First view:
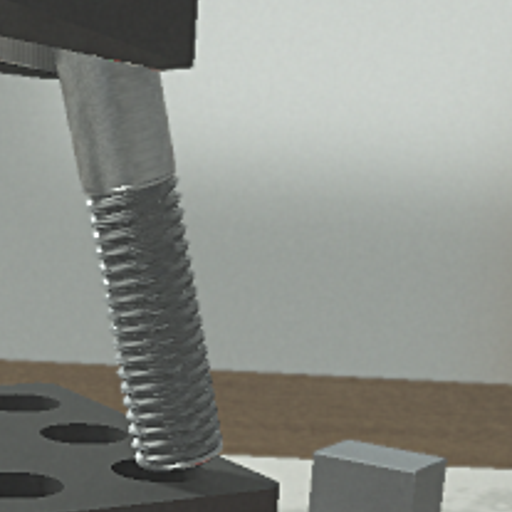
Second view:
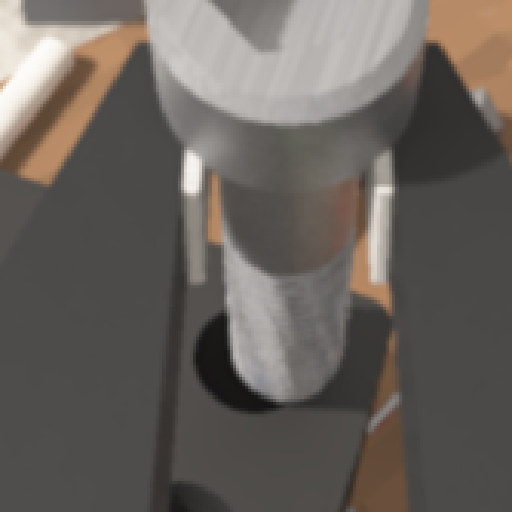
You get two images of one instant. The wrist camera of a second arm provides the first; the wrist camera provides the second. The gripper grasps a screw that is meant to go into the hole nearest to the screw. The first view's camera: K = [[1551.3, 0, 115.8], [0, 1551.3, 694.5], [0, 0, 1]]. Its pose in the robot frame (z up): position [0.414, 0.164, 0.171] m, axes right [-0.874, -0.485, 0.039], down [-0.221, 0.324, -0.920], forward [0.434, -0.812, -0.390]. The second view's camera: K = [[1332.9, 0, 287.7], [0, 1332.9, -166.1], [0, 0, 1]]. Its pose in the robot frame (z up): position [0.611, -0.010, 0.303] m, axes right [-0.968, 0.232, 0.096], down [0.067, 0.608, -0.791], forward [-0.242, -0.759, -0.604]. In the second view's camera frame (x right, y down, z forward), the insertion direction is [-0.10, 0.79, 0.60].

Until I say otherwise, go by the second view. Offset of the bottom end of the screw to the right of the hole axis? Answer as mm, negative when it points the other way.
5.9
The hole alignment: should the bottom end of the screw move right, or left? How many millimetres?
5.9 mm left
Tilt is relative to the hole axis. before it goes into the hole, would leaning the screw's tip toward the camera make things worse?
no
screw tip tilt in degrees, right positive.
3
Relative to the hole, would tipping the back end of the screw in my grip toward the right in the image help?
Yes
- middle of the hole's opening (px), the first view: (159, 469)
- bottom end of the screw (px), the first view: (179, 455)
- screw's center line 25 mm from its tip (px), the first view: (159, 344)
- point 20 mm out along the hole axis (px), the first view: (163, 379)
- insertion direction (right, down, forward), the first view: [-0.04, 0.92, 0.39]
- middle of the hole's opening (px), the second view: (252, 357)
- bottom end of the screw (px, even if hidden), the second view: (288, 345)
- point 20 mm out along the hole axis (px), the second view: (262, 291)
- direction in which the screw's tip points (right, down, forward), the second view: [0.00, 0.63, 0.78]
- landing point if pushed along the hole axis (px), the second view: (285, 359)
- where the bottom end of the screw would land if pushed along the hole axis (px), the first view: (178, 475)
